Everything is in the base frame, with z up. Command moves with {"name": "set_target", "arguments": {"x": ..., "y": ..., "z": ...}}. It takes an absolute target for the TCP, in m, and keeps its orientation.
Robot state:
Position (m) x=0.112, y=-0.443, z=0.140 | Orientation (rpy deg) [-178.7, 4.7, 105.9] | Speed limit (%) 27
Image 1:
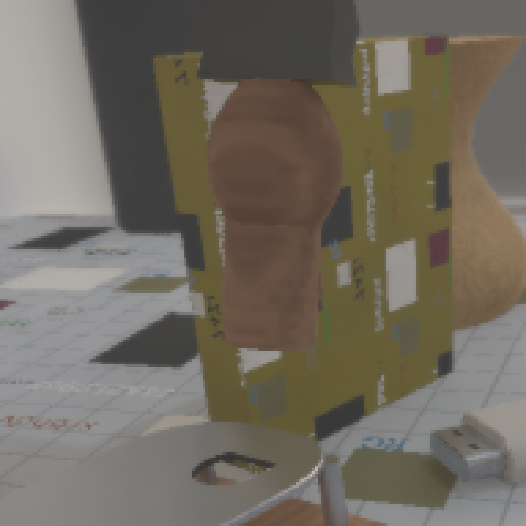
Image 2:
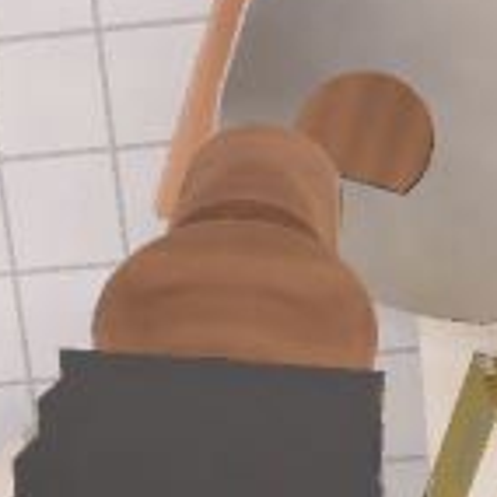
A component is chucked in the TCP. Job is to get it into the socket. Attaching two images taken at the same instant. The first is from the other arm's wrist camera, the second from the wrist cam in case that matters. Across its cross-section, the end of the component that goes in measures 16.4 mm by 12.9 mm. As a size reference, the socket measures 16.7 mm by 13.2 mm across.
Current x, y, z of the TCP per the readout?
x=0.112, y=-0.443, z=0.140
